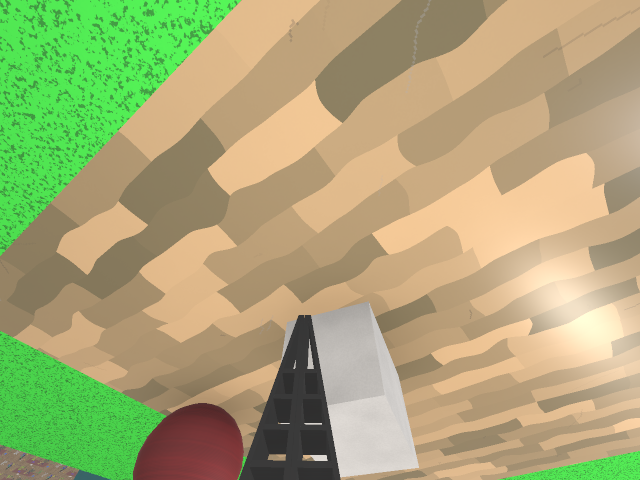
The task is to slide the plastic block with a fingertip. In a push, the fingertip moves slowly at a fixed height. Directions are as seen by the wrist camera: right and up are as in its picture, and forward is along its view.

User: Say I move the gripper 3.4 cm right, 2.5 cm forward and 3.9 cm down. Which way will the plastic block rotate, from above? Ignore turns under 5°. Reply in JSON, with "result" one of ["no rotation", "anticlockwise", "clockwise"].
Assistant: {"result": "clockwise"}

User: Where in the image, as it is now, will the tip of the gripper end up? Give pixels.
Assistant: [370, 383]
